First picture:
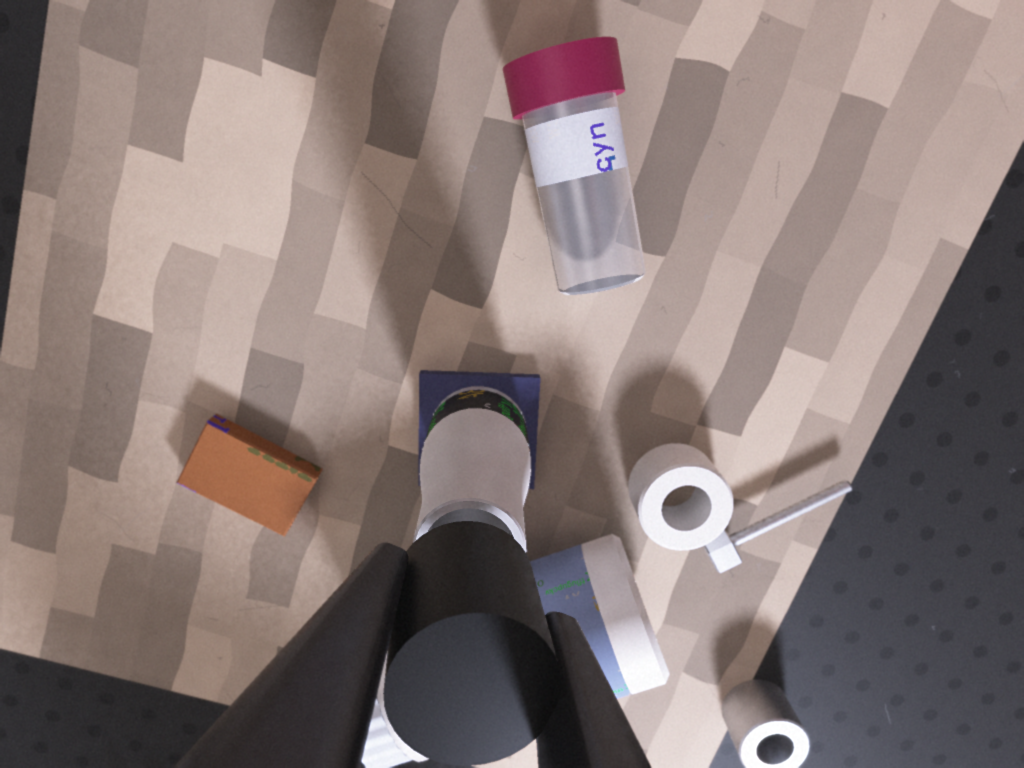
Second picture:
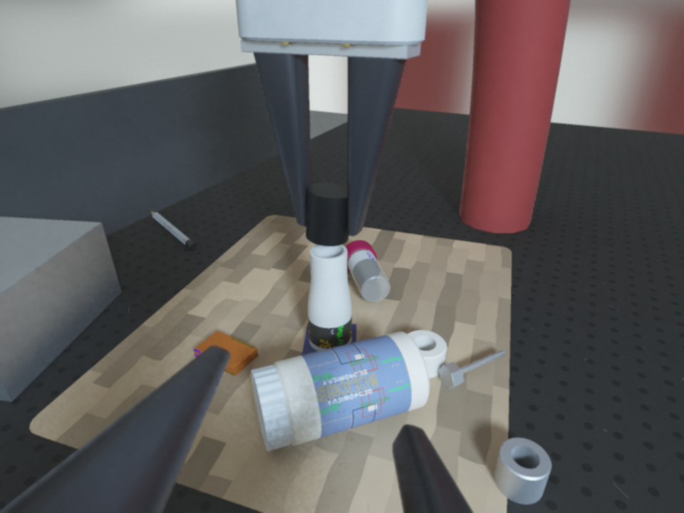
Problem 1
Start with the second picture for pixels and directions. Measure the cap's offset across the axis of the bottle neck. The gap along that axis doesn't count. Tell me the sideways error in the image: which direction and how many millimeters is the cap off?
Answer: Left, 0.7 mm

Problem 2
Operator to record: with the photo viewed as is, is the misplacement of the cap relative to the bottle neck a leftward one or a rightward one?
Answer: Leftward

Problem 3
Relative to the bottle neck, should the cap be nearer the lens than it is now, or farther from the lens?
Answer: Farther

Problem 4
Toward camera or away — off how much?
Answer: 1.3 mm toward the camera.

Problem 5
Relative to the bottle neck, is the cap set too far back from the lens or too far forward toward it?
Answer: Too far forward toward the lens, 1.3 mm.

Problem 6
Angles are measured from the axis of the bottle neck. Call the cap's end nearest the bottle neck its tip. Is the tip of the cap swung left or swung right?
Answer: It's swung left.

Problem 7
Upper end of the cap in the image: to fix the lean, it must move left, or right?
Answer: left
